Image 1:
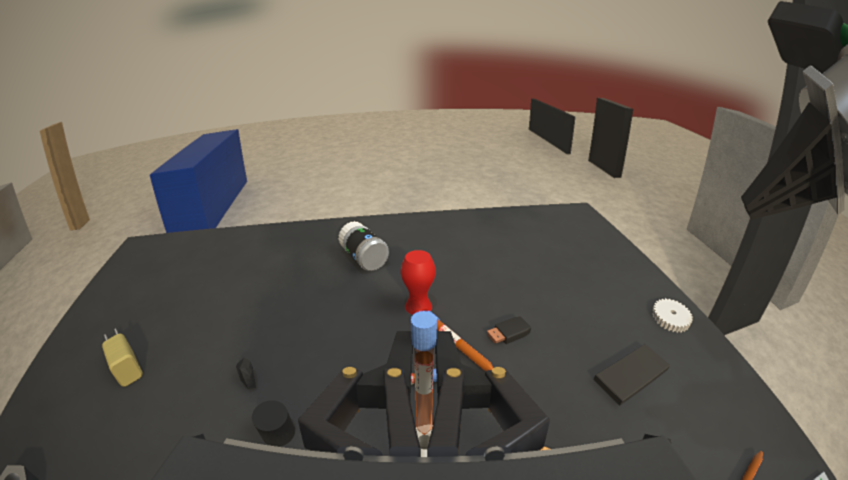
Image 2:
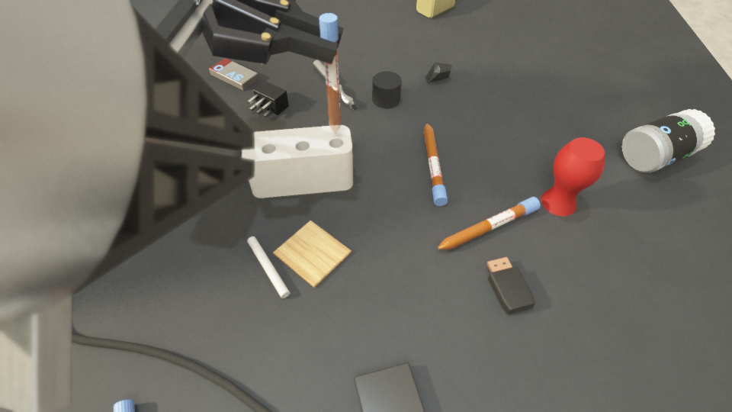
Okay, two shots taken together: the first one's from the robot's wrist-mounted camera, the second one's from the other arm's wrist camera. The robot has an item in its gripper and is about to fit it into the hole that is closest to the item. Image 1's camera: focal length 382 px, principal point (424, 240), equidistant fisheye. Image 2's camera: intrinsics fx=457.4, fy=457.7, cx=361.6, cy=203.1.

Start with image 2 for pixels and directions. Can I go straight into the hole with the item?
Yes. It's lined up and straight, so slide it straight in.
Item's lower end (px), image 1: (424, 433)
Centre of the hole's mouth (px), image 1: (424, 441)
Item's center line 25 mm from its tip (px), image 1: (424, 407)
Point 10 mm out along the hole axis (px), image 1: (425, 432)
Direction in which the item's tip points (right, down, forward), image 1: [0.00, 0.86, 0.50]
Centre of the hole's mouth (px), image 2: (336, 142)
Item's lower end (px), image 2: (335, 132)
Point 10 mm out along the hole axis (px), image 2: (335, 131)
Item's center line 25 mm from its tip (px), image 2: (333, 103)
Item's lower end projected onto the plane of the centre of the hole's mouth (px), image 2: (336, 141)
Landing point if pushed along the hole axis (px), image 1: (424, 441)
